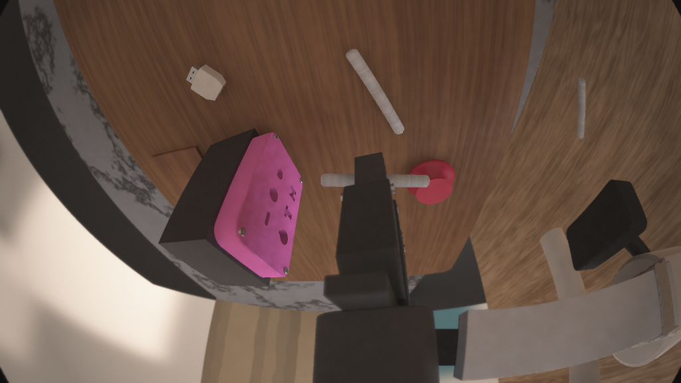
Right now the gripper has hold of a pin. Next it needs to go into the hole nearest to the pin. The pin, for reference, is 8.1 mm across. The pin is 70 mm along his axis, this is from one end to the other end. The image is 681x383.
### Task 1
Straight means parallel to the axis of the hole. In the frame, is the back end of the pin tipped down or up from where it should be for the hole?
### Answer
down

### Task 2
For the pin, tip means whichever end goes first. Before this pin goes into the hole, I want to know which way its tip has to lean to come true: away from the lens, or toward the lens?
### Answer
Away from the lens

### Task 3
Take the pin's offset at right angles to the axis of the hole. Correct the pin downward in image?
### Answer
Yes

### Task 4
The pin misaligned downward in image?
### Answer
No
